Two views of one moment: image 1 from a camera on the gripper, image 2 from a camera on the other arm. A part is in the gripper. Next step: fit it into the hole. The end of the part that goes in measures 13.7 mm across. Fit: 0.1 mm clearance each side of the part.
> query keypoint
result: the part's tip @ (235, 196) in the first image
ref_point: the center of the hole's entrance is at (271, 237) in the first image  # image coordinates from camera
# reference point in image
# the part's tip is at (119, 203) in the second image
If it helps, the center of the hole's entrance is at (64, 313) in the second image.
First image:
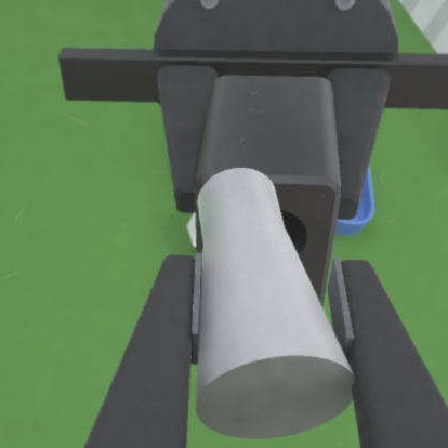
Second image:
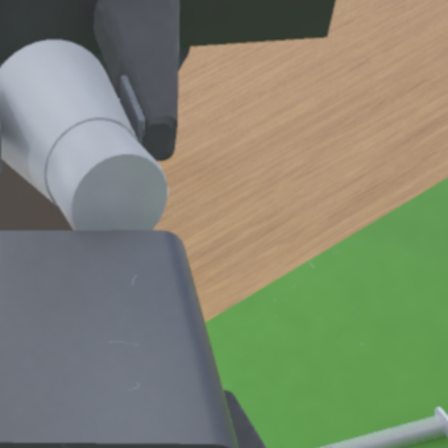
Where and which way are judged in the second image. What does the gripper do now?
Swing the part's back end 12.2° to the right and 4.8° nearer to the camera, pivoting on its tip. Shift the part 9.0 mm to the left and 12.2 mm further from the camera. Then push it straight in.
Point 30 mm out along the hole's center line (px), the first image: (266, 354)
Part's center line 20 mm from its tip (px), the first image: (253, 283)
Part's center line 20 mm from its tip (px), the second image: (80, 152)
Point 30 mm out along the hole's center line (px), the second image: (56, 204)
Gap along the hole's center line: 5.8 mm
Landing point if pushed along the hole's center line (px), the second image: (123, 226)
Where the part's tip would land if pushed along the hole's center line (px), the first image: (237, 177)
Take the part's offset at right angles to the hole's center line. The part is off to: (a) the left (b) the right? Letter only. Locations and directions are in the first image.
a
